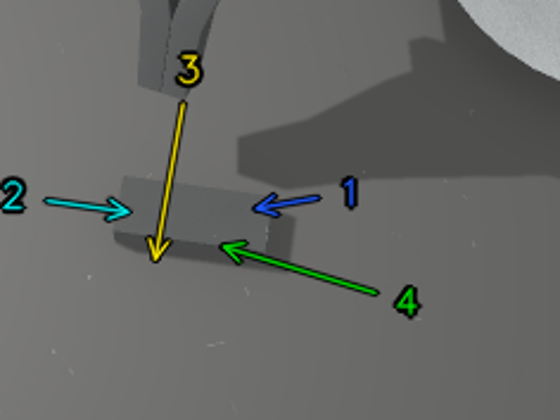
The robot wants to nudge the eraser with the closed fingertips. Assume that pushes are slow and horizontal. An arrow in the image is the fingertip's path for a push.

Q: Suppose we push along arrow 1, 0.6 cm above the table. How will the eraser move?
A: It slides along with almost no turn.
